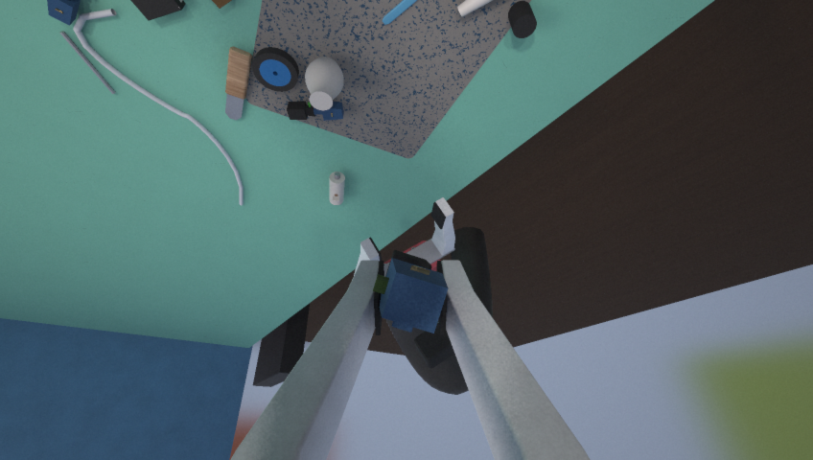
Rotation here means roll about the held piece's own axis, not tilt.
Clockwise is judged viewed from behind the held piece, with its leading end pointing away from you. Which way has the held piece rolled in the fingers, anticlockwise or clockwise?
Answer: Clockwise

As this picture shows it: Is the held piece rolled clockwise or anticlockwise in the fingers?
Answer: Clockwise
